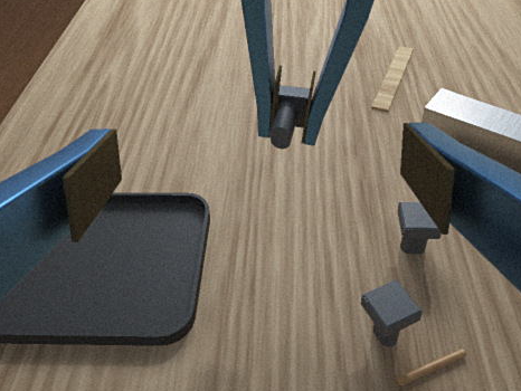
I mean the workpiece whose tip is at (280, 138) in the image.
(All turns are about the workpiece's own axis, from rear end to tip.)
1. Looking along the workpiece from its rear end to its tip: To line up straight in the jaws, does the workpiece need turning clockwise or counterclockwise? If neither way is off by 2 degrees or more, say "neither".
counterclockwise
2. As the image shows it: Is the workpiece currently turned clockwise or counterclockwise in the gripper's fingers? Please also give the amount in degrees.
counterclockwise, 6.7 degrees
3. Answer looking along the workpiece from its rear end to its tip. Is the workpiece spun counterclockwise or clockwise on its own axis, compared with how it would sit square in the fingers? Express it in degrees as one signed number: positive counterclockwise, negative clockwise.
-6.7
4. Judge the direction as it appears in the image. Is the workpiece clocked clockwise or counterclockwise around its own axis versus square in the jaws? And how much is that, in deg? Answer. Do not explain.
counterclockwise, 6.7 degrees
